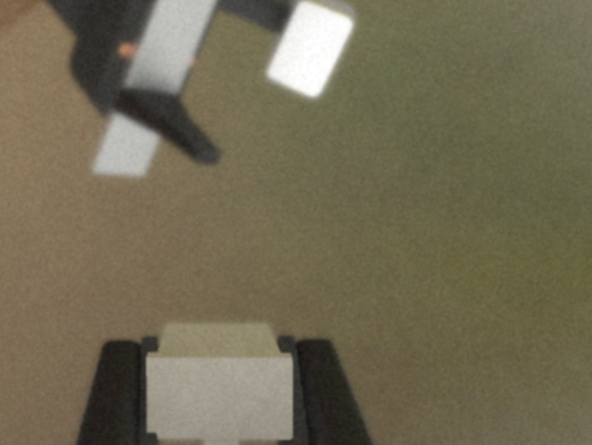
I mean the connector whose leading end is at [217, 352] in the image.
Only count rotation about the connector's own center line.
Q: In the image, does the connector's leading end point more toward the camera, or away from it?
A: away
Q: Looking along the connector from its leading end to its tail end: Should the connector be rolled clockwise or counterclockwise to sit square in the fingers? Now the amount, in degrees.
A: 0°
